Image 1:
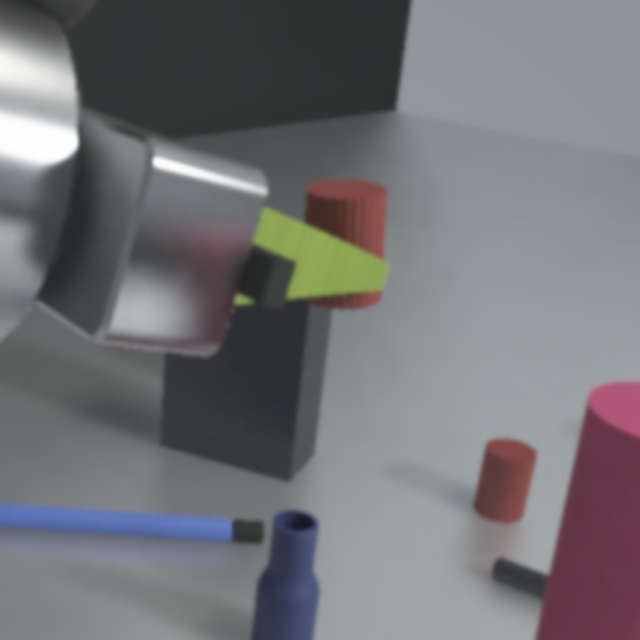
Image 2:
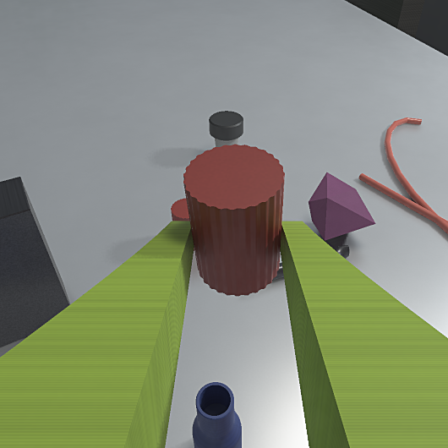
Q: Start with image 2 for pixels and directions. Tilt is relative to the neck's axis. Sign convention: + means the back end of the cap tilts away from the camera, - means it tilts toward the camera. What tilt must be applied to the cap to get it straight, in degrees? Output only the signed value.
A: +5
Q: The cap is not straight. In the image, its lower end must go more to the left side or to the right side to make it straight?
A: left
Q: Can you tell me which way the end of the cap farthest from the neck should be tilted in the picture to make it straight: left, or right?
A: Right
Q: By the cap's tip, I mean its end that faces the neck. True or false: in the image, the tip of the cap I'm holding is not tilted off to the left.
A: True
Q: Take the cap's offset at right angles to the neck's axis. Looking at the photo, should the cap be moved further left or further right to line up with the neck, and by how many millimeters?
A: Further left, 8.6 mm
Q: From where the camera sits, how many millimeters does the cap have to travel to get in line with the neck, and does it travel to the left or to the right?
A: 8.6 mm, to the left
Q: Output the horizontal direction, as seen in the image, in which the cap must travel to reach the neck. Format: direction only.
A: left
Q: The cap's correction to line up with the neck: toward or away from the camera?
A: Away
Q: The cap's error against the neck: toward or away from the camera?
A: Toward
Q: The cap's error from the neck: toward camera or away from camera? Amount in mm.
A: Toward camera, 1.2 mm.
